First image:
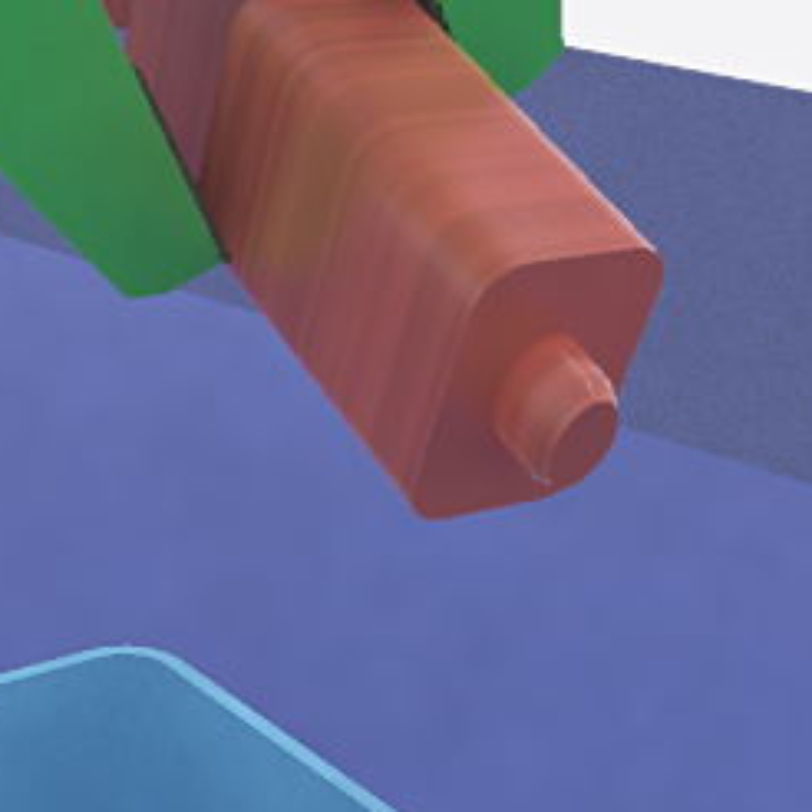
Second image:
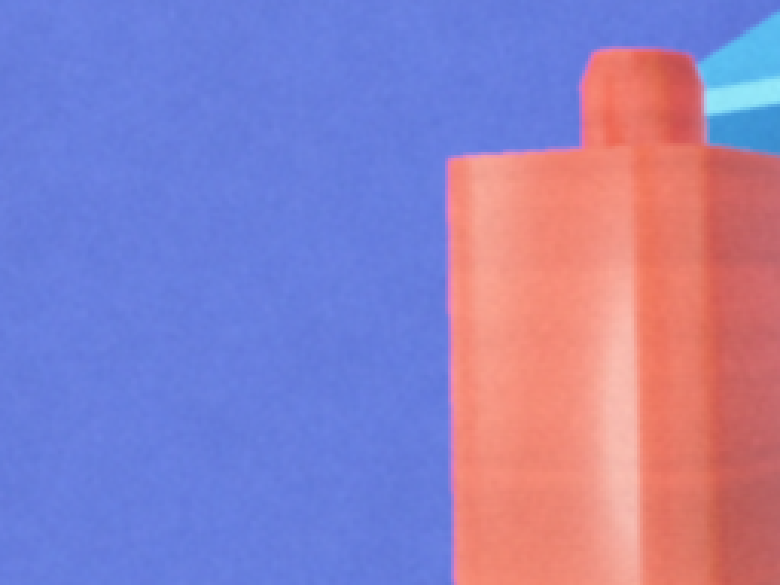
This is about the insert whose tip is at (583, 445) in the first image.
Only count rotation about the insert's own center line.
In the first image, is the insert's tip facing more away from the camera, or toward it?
Toward
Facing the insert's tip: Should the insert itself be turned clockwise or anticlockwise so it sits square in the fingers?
Anticlockwise
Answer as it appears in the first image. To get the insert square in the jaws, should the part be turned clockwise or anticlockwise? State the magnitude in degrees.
29 degrees anticlockwise
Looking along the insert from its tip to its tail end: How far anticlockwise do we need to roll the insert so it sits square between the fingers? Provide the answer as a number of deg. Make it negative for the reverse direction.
29
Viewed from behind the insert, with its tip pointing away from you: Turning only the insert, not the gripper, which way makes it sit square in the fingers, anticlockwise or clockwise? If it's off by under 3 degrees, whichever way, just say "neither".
Clockwise
